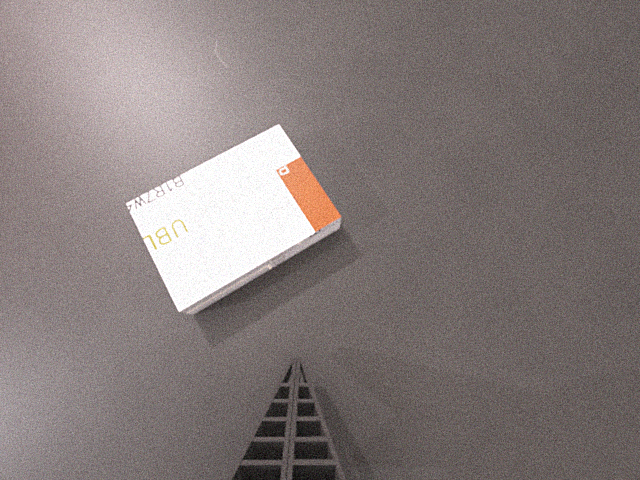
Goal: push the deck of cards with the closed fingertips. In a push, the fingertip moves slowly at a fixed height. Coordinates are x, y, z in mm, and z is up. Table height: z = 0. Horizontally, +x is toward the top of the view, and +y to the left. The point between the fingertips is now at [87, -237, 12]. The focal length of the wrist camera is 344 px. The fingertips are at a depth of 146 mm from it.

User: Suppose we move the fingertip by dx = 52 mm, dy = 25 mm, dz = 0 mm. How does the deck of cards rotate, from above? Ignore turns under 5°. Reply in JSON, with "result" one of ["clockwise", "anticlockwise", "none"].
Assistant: {"result": "none"}

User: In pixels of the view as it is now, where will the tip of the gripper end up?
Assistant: [246, 244]

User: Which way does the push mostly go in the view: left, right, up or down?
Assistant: up

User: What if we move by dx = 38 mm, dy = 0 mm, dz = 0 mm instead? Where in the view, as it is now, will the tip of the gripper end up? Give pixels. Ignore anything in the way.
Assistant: [298, 272]

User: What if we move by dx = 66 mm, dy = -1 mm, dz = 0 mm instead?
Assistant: [301, 215]

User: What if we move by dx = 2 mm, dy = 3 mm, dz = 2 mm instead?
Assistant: [290, 357]

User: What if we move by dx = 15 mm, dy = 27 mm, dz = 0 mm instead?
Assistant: [236, 326]

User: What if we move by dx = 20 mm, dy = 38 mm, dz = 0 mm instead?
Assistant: [211, 313]

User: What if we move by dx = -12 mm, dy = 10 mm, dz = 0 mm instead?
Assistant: [272, 393]
